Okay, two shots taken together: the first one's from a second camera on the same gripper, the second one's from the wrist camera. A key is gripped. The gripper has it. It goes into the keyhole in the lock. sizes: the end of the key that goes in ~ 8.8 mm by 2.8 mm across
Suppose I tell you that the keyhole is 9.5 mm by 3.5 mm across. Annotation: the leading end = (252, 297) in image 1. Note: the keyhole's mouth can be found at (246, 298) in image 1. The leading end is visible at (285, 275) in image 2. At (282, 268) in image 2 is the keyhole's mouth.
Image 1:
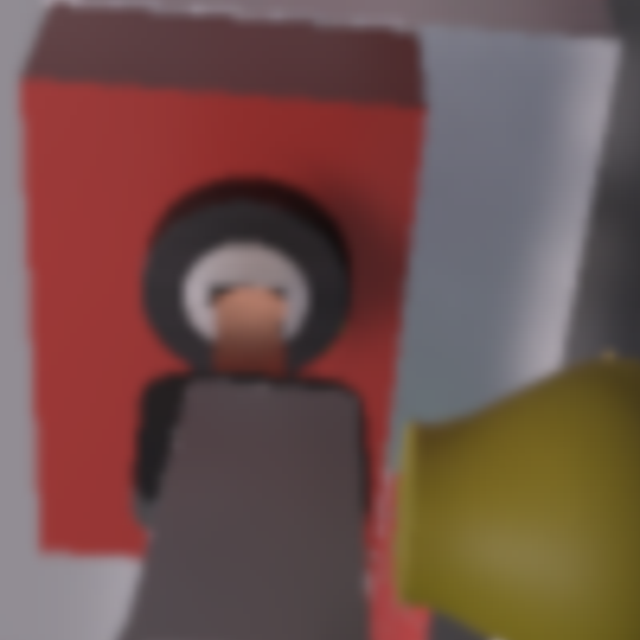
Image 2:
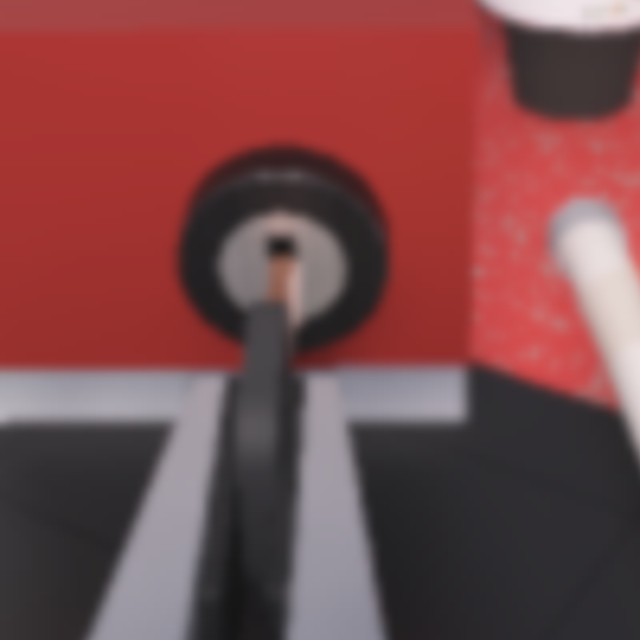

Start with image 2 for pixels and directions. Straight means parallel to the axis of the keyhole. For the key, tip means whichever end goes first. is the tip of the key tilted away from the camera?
no

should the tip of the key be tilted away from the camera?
yes
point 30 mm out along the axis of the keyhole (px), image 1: (232, 448)
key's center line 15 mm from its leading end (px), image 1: (252, 368)
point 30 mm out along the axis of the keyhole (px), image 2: (266, 421)
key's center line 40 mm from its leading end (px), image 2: (262, 503)
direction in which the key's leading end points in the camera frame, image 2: [0.01, -0.63, 0.78]
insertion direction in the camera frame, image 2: [0.00, -0.59, 0.81]
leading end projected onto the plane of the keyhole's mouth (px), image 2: (285, 274)
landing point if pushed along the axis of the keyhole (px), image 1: (252, 296)
